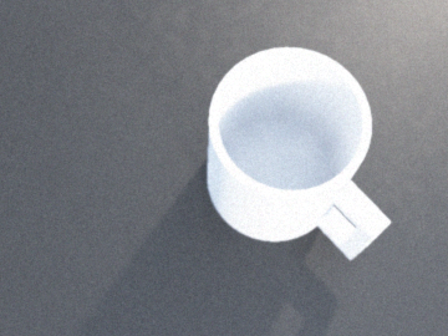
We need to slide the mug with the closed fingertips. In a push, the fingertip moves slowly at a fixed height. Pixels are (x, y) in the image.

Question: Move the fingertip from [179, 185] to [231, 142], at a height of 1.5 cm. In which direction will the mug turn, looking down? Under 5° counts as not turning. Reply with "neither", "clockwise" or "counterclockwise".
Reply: clockwise
